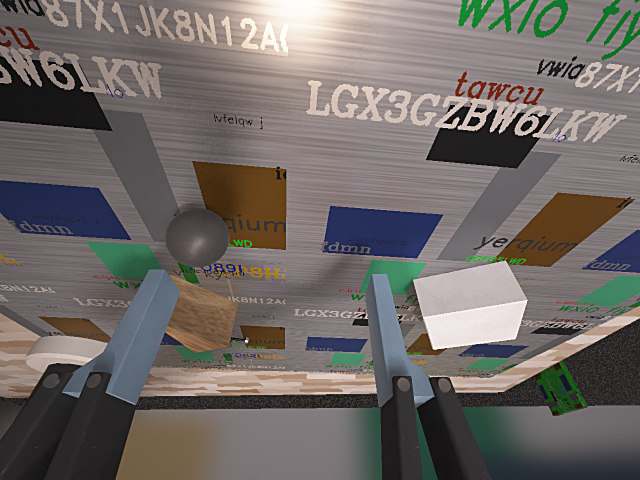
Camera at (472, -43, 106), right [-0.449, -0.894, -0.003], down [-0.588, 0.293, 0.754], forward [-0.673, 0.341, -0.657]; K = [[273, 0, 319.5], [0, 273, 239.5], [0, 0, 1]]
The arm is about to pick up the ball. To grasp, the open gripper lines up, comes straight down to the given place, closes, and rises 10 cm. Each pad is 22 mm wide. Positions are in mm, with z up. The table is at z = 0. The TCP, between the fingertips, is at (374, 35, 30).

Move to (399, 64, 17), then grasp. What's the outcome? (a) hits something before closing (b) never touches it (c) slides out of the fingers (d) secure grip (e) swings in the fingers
d

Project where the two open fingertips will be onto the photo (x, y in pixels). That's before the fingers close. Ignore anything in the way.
(102, 251) and (295, 255)
